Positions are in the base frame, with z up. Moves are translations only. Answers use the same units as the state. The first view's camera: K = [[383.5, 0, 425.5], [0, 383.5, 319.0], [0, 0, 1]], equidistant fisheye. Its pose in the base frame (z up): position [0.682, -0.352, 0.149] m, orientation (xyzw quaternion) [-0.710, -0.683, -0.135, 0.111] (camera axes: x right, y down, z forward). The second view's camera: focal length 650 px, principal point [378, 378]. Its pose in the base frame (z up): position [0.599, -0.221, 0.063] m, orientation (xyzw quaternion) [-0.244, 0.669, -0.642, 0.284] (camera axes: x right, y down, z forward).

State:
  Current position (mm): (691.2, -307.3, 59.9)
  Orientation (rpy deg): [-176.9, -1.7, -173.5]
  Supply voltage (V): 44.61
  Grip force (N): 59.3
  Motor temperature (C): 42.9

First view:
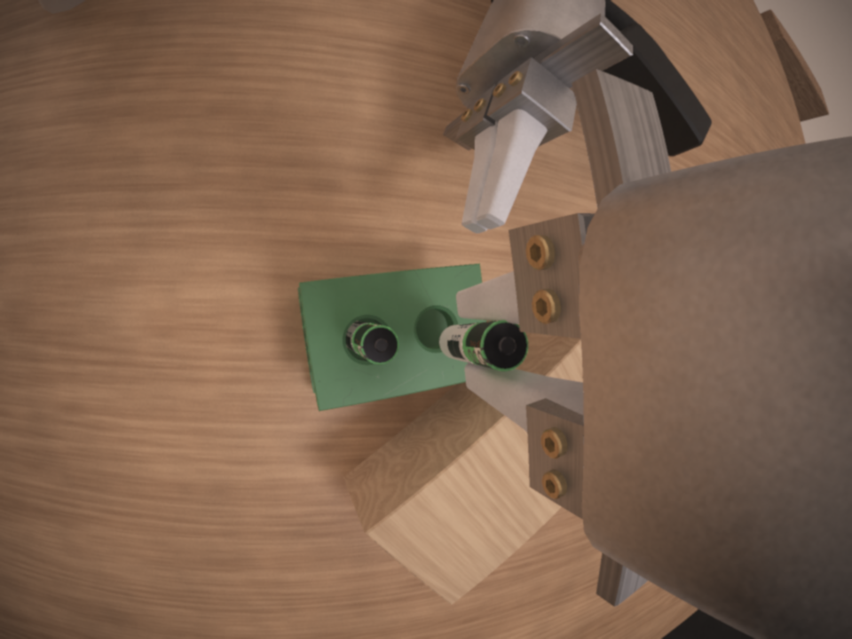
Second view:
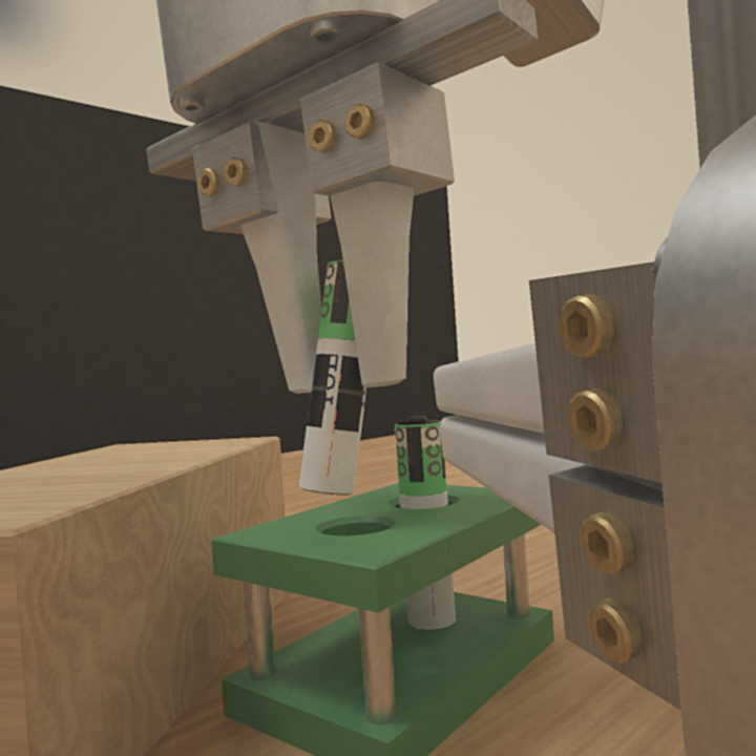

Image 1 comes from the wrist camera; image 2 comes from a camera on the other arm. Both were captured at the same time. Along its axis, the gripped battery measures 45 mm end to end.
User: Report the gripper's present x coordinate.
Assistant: 691.2 mm

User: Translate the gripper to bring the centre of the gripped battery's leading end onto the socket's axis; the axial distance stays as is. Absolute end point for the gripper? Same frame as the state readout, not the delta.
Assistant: (687.3, -310.8, 59.9)

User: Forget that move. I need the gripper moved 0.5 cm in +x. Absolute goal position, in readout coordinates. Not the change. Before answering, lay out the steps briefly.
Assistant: Now at (691.2, -307.3, 59.9)
Move by (5.0, 0.0, 0.0)
x: 691.2 + 5.0 = 696.2
y: -307.3 + 0.0 = -307.3
z: 59.9 + 0.0 = 59.9
=> (696.2, -307.3, 59.9)
